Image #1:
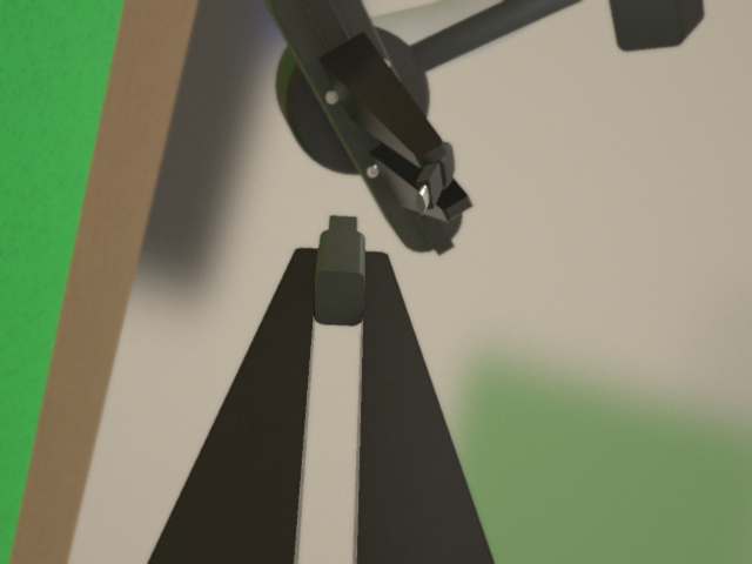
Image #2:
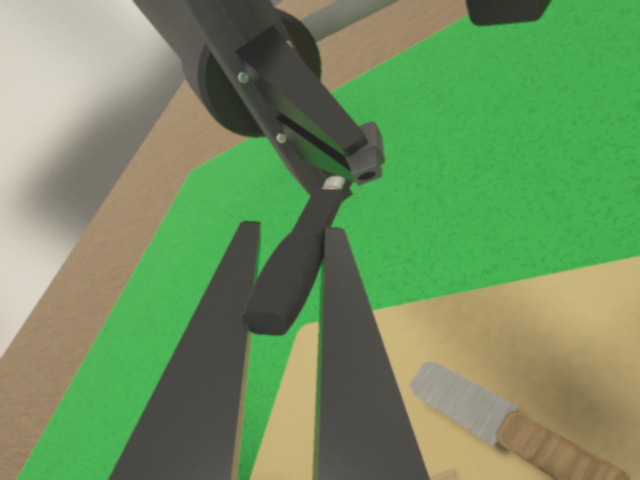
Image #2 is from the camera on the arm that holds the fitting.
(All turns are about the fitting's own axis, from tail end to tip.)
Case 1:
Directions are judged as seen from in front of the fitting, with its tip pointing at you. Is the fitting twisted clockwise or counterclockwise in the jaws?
Clockwise
